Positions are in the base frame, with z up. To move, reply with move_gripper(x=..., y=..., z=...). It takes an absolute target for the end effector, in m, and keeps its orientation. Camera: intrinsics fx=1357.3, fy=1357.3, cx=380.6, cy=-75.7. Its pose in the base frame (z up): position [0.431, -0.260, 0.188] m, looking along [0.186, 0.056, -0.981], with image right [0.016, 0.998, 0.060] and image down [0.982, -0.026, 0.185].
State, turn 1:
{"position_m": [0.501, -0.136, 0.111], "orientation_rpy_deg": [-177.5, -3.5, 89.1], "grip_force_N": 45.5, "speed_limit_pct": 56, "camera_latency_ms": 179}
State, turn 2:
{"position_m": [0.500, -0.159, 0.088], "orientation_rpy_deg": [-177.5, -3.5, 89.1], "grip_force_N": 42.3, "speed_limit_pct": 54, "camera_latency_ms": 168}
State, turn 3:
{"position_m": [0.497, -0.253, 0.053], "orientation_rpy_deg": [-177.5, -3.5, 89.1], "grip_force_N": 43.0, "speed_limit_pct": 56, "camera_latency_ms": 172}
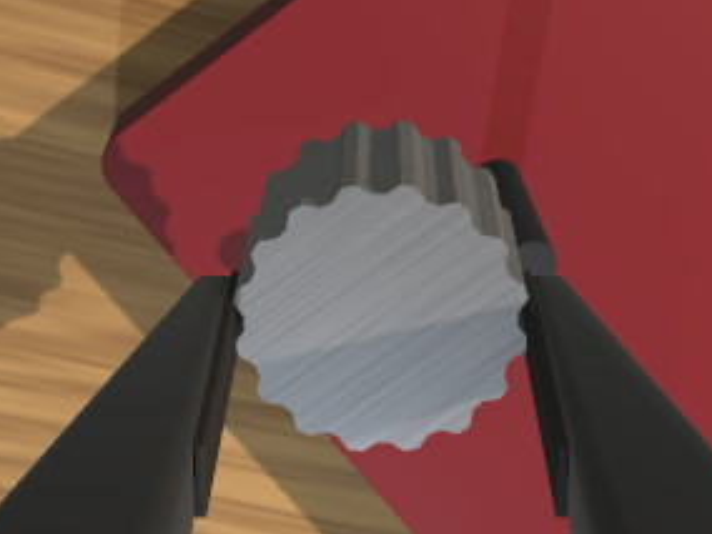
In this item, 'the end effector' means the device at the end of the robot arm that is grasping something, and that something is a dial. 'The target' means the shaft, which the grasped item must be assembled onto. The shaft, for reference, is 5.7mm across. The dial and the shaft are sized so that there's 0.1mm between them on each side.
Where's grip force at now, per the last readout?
43.0 N
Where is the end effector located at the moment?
[0.497, -0.253, 0.053]
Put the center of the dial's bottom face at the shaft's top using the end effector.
move_gripper(x=0.502, y=-0.235, z=0.050)
